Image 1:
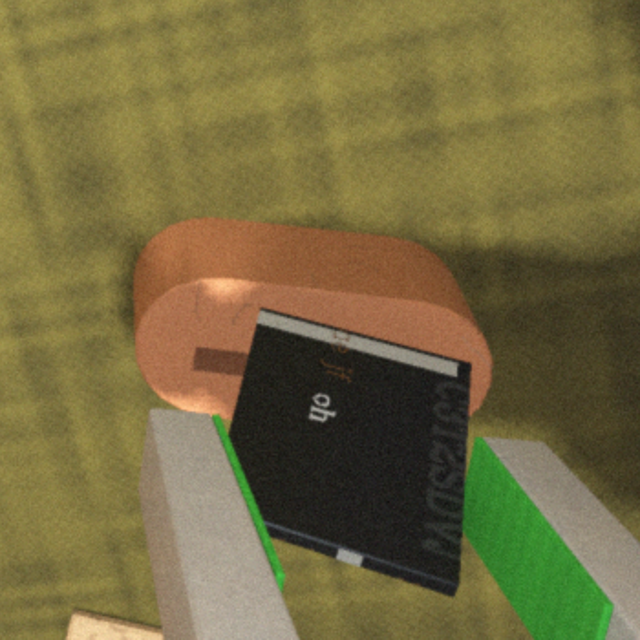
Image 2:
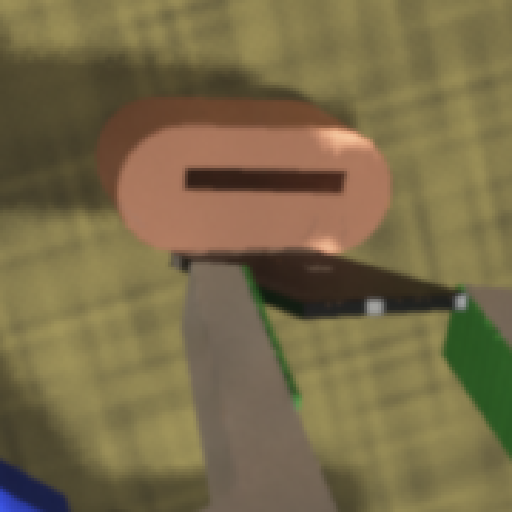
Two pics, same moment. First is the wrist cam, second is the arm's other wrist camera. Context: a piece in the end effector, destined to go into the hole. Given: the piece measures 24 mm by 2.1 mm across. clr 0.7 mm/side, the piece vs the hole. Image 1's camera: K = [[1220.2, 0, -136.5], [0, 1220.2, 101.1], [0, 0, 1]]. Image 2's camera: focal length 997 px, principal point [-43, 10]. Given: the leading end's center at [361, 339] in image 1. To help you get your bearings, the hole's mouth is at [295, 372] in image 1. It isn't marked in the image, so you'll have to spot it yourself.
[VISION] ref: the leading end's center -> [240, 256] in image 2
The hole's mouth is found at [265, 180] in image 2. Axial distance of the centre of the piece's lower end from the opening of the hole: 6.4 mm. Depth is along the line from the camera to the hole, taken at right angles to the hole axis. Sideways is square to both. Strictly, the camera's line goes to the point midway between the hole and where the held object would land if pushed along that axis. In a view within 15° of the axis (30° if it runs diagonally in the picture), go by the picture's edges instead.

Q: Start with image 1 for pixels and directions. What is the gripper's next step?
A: Swing the piece's back end 17° right and 7° towards the camera, pivoting on its leading end. Move the piece 8.6 mm left and 7.2 mm away from the camera. Then push it straight in.
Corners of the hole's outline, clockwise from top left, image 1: [196, 347], [402, 374], [397, 397], [192, 371]
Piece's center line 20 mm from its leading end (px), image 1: [342, 462]
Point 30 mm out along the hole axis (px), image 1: [333, 531]
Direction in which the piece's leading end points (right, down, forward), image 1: [0.41, -0.52, 0.75]
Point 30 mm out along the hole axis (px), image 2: [350, 259]
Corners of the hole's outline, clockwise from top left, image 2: [186, 167], [346, 171], [343, 193], [184, 189]
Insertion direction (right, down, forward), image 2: [-0.05, -0.16, 0.98]
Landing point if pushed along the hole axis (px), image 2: [226, 239]
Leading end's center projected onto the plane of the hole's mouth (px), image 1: [352, 311]
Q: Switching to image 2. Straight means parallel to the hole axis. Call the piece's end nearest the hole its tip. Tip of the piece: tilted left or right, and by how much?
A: Left by 14°
